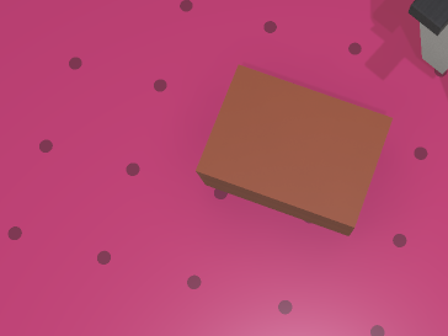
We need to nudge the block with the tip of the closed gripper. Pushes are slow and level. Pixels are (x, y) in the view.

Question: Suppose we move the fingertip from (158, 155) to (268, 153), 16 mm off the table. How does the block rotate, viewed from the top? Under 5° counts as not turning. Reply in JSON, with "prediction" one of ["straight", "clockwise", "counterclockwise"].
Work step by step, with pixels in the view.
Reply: In the view, it goes mostly right.
The center of mass is at (295, 152).
The push's line passes through the center of mass.
Pushing right, through the center of mass, slides it with almost no turn.
Answer: {"prediction": "straight"}
